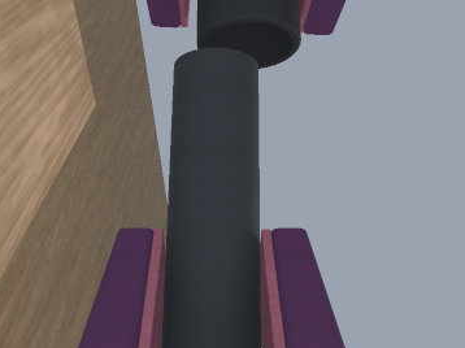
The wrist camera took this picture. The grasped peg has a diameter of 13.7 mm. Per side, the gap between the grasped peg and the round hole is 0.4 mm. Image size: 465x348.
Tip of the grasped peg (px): (216, 68)
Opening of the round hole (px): (248, 46)
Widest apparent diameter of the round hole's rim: 89 px
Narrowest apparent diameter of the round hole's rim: 45 px
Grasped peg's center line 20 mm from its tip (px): (214, 188)
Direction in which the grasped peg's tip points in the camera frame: [0.02, -0.96, 0.29]
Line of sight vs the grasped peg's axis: 63.1 degrees
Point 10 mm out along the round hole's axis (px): (249, 102)
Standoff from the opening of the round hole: 3.9 mm
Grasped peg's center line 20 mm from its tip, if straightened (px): (216, 188)
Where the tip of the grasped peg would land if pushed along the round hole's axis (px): (216, 47)
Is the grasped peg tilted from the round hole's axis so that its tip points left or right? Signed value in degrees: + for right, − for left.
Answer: 0.8
